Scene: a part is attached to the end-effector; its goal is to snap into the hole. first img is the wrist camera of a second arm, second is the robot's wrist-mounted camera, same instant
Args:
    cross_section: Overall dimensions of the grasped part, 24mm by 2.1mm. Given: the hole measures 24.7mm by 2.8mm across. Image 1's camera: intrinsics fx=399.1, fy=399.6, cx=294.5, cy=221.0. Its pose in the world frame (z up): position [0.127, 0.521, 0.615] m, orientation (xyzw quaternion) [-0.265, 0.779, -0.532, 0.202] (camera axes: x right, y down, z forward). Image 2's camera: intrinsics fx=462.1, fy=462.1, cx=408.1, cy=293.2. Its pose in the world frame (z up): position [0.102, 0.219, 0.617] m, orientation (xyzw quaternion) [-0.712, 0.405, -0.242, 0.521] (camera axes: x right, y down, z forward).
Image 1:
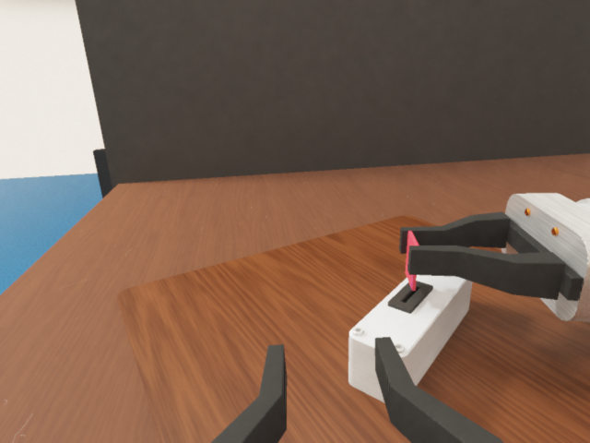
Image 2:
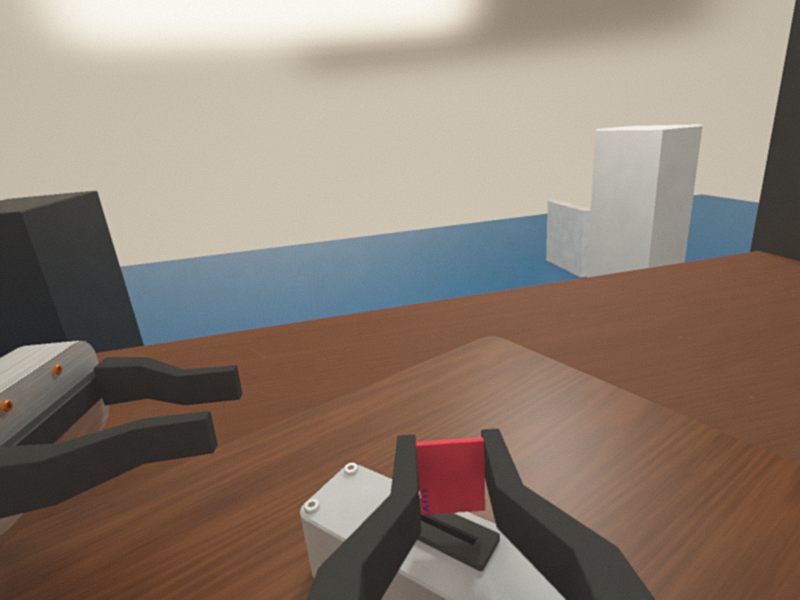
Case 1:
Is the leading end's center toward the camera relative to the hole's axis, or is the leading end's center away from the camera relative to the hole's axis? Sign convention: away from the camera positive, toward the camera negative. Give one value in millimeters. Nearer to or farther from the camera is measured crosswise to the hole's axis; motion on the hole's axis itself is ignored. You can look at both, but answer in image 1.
3
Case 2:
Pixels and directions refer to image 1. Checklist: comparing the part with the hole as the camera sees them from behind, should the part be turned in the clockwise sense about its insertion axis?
Yes
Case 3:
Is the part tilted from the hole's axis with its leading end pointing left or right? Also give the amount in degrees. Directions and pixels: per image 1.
0 degrees
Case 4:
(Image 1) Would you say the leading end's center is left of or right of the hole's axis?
Left
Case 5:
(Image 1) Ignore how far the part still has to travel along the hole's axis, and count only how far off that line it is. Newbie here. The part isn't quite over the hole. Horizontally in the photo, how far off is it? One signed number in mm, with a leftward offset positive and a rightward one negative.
+1 mm
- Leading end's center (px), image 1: [410, 281]
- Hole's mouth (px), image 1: [411, 293]
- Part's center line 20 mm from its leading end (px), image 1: [412, 254]
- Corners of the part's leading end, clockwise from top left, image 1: [405, 273], [408, 273], [415, 290], [412, 290]
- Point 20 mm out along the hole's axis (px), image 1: [413, 266]
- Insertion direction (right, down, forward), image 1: [0.03, 0.93, 0.35]
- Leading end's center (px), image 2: [453, 511]
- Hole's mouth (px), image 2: [445, 527]
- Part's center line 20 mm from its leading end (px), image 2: [451, 468]
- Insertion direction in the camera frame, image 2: [0.08, 0.94, 0.34]
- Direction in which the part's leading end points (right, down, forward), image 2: [0.08, 0.94, 0.34]
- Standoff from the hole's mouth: 7 mm
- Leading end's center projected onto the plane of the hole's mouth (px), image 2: [454, 525]
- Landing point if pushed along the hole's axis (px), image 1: [409, 290]
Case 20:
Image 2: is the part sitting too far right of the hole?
yes
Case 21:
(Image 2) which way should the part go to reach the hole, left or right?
left
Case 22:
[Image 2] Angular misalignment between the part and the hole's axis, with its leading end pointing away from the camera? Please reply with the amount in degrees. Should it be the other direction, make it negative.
0
